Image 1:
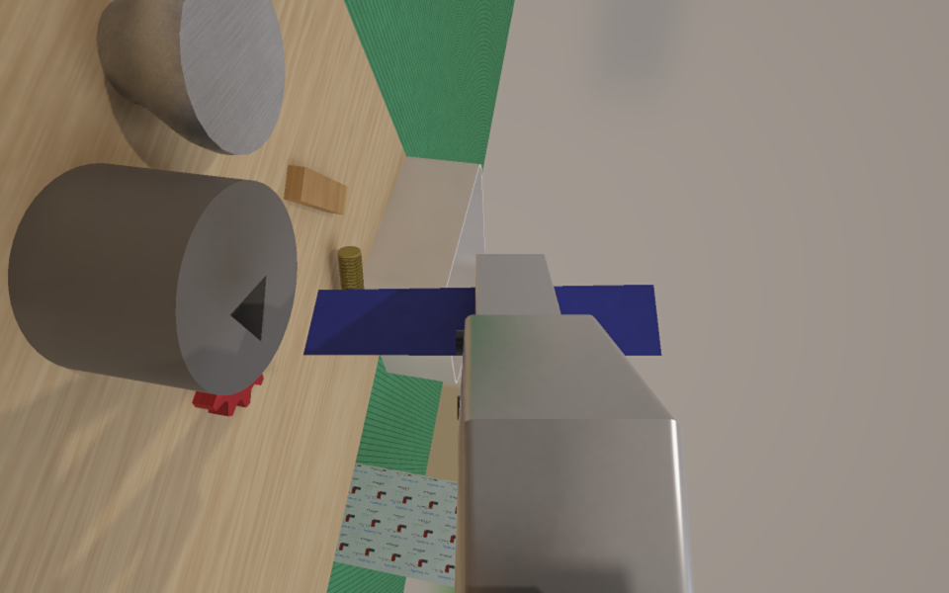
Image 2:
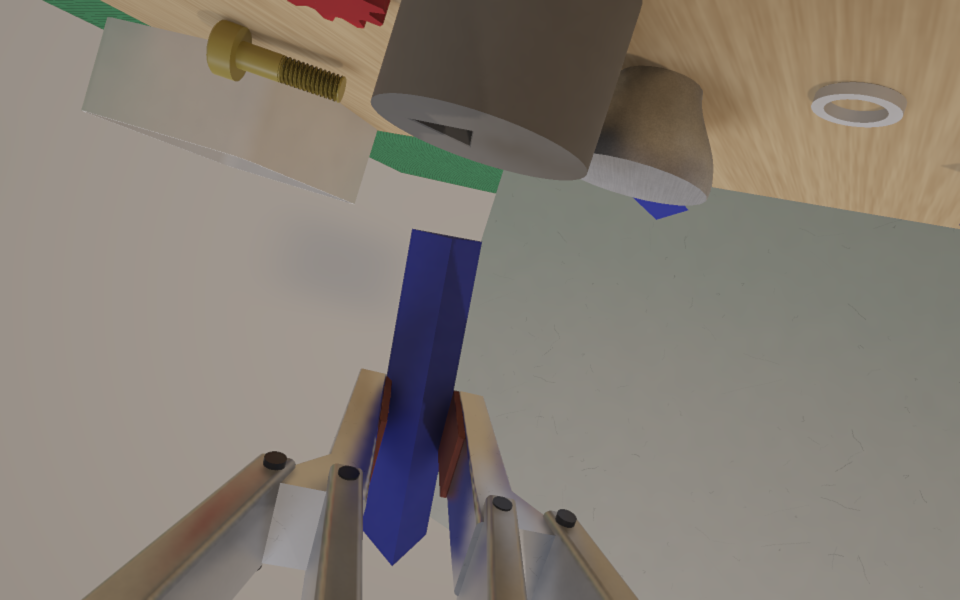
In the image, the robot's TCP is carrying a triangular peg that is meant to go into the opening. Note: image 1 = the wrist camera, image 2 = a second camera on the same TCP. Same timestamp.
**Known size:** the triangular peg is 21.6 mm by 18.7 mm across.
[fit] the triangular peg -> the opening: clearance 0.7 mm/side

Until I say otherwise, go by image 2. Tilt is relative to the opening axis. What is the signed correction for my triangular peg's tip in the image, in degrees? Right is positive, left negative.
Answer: 7°
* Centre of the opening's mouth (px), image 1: (254, 310)
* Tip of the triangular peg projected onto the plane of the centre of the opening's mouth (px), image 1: (221, 316)
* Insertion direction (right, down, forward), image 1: [-0.98, -0.14, 0.14]

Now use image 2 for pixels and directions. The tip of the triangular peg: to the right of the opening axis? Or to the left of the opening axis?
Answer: Right

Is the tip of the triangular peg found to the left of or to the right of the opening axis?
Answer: Right

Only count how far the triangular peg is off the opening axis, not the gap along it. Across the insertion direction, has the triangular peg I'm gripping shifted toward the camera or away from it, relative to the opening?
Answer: It has shifted toward the camera.
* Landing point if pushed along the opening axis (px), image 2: (482, 130)
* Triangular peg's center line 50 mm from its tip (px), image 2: (419, 399)

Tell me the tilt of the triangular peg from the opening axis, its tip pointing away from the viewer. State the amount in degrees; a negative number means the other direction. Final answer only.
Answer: -5

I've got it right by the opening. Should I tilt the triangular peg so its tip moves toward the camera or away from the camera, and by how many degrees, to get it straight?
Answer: Tip away from the camera, 5°
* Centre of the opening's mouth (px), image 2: (450, 132)
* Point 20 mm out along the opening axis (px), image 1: (309, 318)
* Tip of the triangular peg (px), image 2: (448, 236)
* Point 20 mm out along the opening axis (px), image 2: (430, 193)
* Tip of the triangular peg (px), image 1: (318, 331)

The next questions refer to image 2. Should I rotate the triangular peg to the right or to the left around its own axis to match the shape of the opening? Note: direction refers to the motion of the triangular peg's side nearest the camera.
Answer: Right

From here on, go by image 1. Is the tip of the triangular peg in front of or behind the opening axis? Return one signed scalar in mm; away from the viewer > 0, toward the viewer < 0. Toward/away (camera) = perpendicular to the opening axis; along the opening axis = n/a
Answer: -18.7

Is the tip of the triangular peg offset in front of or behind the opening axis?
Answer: In front
